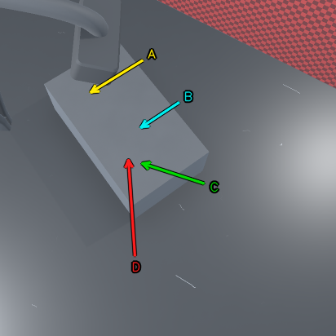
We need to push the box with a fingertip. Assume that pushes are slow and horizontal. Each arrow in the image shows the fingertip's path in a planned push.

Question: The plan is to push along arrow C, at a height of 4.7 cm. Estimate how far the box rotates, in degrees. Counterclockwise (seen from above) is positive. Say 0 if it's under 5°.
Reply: -12
